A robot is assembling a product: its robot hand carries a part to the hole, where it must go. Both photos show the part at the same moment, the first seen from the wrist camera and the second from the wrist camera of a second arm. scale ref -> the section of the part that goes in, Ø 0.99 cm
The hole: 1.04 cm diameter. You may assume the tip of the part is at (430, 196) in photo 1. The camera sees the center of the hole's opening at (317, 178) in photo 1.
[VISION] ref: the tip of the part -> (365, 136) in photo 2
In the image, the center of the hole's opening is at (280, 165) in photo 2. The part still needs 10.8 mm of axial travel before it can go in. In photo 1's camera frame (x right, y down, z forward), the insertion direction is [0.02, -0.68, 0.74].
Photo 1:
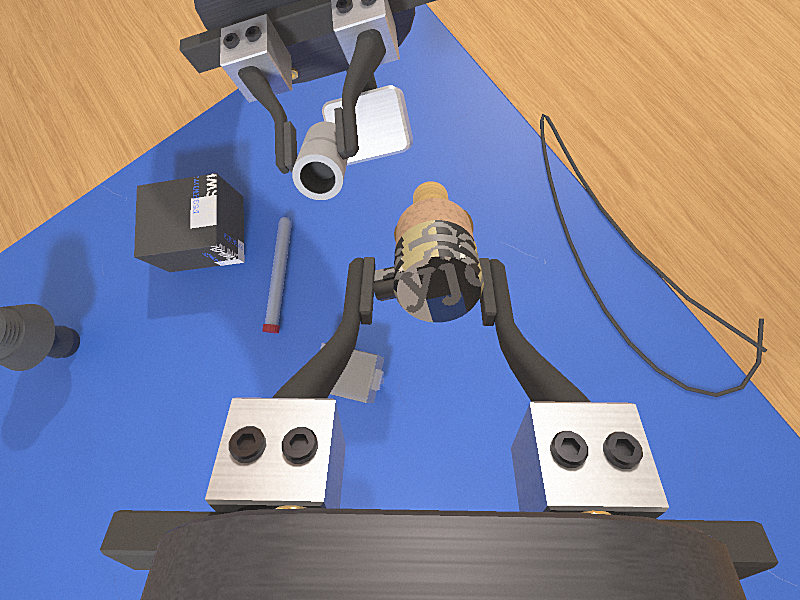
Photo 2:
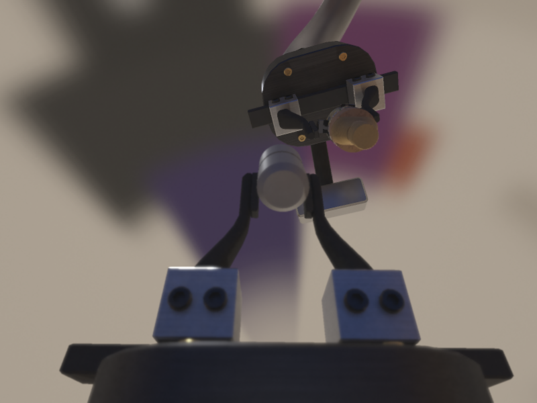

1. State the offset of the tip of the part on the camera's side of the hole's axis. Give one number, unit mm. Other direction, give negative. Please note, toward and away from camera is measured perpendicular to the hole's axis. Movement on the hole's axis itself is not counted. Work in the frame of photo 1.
5
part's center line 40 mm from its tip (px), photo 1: (438, 282)
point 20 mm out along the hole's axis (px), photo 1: (307, 214)

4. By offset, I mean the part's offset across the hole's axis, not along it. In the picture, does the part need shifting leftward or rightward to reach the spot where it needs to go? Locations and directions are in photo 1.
It needs shifting leftward.

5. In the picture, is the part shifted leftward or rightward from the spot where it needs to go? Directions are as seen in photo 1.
It's shifted rightward.
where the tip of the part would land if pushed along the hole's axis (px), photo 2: (374, 142)

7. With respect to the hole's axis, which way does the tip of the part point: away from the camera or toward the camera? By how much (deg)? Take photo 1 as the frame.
away, 4 deg

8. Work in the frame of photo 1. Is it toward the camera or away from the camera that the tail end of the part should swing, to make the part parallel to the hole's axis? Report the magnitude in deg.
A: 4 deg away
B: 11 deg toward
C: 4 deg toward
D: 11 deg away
A
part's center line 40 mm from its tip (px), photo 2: (345, 126)
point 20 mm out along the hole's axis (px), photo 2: (279, 152)
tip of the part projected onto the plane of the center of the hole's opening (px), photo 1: (429, 178)

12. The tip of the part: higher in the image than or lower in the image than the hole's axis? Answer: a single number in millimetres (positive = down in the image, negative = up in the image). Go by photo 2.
-8

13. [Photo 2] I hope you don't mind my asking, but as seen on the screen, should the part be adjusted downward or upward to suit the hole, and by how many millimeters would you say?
Downward, 8 mm
